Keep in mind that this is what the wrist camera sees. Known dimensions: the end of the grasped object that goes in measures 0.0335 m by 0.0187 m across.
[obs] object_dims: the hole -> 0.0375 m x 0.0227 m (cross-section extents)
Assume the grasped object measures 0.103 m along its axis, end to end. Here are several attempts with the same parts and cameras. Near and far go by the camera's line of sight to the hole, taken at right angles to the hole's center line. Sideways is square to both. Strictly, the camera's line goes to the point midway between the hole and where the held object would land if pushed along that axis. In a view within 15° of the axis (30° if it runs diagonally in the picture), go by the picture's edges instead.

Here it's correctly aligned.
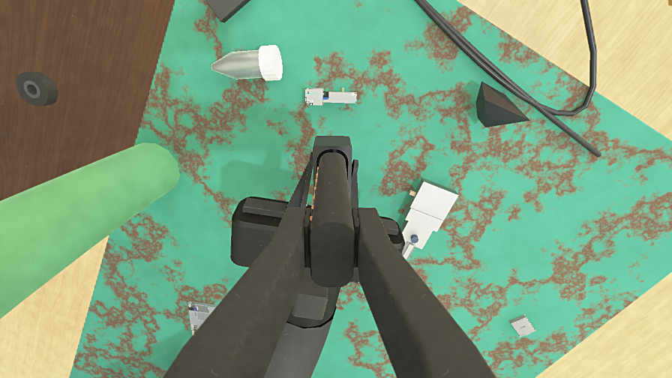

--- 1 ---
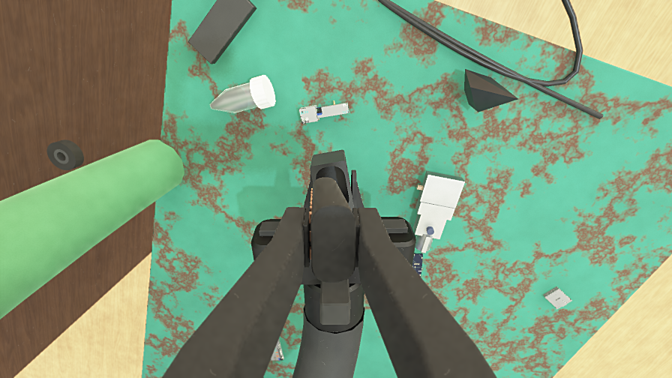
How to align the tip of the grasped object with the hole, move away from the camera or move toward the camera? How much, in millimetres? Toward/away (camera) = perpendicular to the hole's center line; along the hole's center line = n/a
toward, 3 mm
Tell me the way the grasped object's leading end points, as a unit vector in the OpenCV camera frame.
[-0.07, -0.15, 0.99]

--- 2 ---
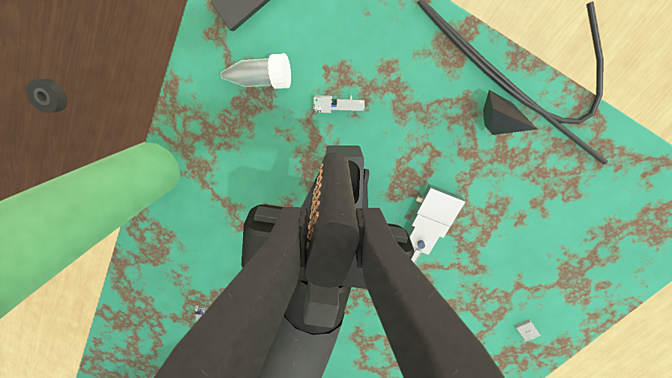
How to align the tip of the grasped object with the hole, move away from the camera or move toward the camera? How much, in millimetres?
away, 8 mm
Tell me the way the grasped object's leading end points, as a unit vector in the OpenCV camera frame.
[-0.01, -0.38, 0.93]

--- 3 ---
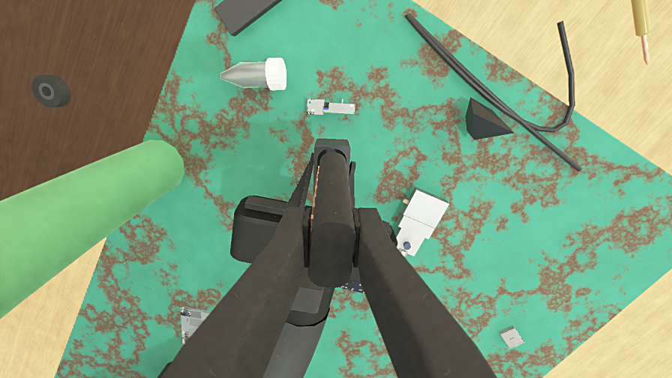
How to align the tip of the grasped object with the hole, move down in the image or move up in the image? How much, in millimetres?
down, 3 mm
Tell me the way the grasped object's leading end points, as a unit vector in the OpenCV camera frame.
[-0.01, -0.38, 0.93]

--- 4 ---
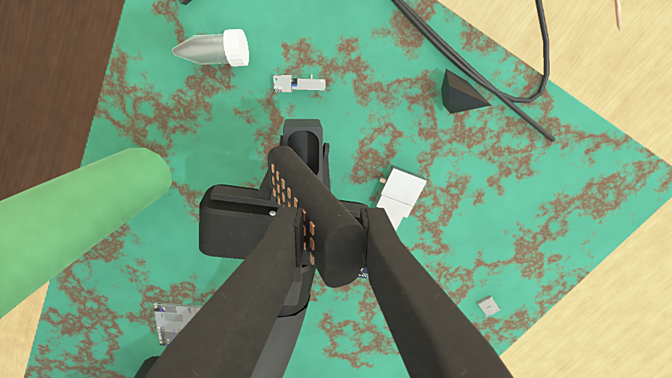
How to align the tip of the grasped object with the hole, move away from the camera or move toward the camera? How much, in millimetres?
toward, 8 mm
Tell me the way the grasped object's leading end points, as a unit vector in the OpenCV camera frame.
[-0.40, -0.42, 0.81]

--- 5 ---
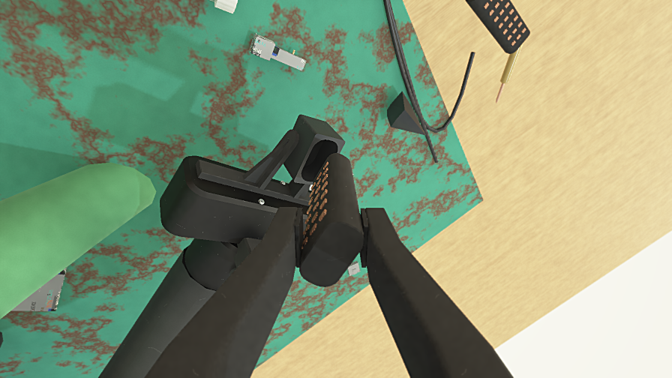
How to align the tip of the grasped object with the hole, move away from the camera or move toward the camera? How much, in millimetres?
toward, 2 mm
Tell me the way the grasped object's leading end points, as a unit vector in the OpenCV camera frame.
[-0.01, -0.38, 0.93]

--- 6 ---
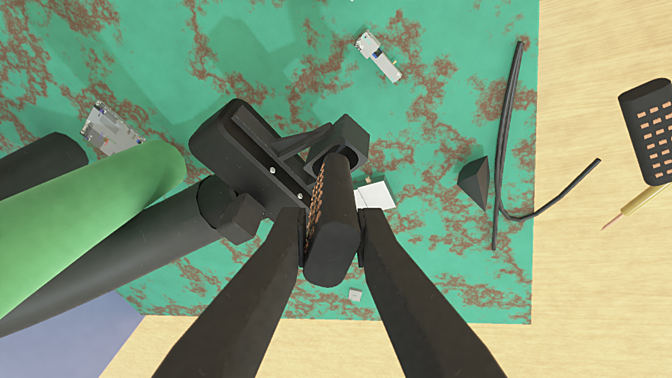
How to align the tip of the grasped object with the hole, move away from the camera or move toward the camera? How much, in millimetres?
toward, 5 mm
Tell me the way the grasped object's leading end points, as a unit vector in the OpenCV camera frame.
[-0.01, -0.38, 0.93]

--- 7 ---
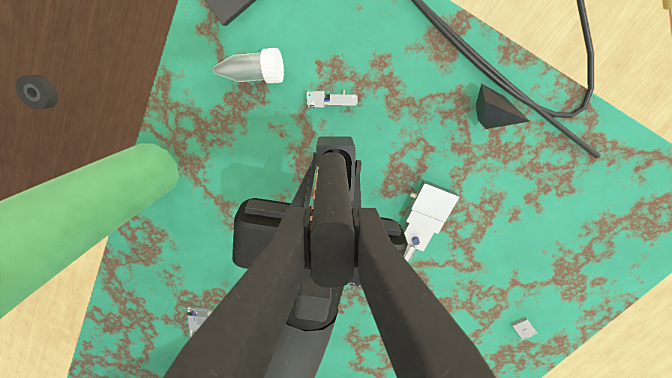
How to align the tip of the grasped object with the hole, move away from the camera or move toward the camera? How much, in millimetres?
0 mm
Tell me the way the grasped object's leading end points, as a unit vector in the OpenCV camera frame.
[-0.01, -0.38, 0.93]
